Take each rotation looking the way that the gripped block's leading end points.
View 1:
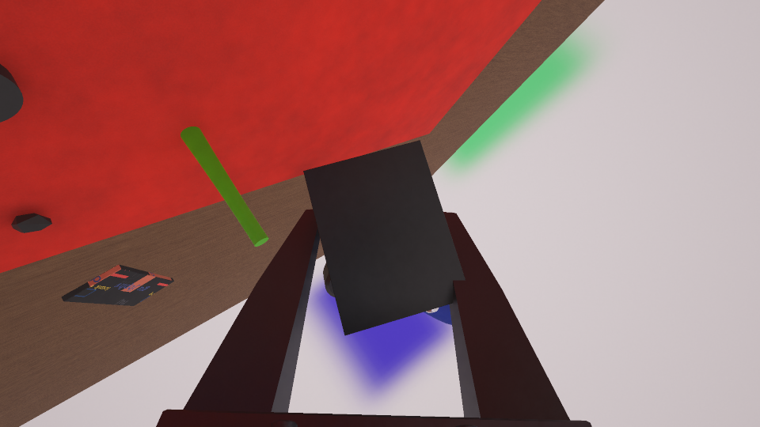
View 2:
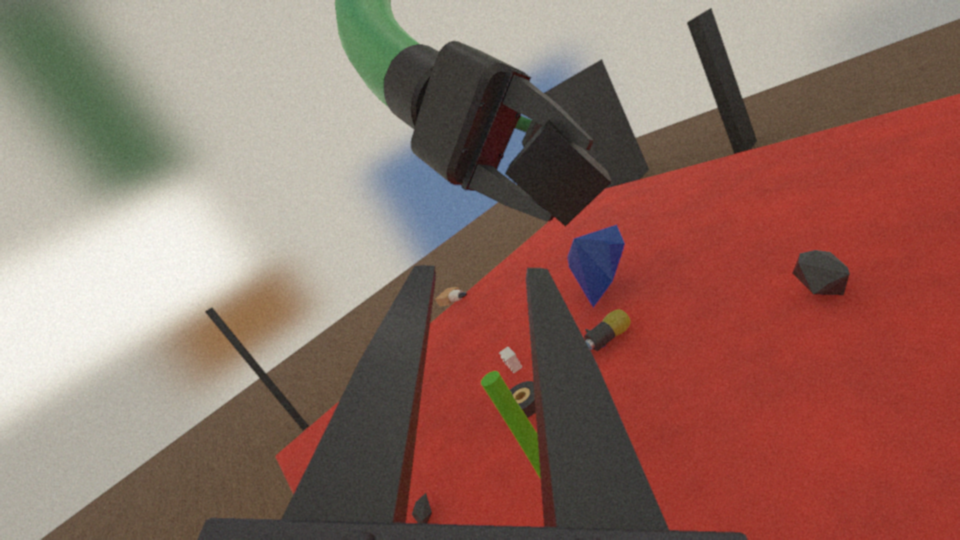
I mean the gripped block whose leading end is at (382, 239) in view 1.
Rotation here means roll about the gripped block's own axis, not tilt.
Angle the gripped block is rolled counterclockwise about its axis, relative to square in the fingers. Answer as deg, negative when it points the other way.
17

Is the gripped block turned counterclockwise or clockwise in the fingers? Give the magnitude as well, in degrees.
counterclockwise, 17°
